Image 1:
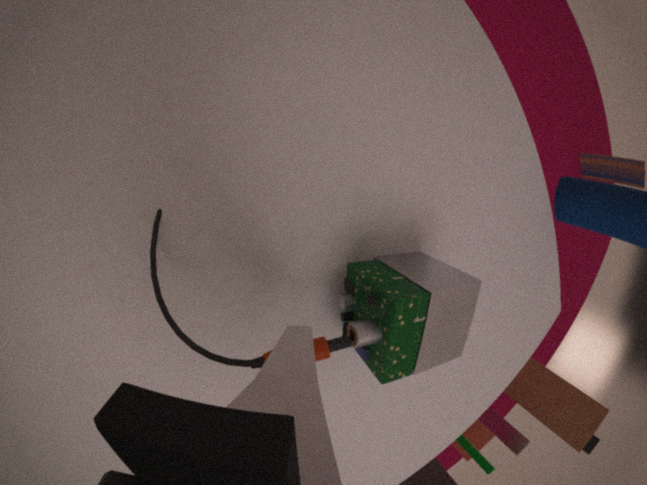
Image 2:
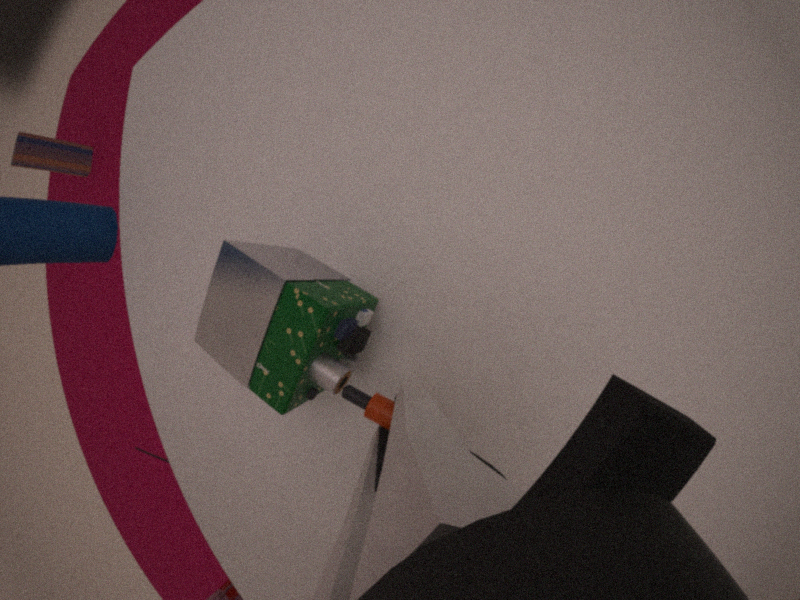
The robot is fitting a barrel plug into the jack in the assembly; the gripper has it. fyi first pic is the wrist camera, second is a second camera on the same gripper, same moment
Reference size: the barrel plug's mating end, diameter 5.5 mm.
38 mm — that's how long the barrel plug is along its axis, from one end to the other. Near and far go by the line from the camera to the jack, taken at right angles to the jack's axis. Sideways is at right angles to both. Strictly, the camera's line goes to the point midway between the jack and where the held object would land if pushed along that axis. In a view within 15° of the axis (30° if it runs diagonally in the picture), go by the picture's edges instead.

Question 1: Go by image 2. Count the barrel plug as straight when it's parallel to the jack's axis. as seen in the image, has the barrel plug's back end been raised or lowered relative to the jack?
it's been raised.
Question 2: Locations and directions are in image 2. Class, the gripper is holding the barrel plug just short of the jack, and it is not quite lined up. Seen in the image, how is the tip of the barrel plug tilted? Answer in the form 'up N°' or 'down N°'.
down 4°
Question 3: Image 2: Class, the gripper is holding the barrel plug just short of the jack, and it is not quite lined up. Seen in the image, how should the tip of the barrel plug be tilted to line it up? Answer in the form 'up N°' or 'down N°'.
up 4°
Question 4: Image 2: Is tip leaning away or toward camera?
away
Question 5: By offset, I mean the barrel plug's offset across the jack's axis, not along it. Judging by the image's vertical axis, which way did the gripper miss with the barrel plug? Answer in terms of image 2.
Down
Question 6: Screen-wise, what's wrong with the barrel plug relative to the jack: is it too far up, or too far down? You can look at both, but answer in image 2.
It's too far down on the screen.
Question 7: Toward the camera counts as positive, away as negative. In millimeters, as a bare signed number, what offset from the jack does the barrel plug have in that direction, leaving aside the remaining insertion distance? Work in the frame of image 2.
3.2
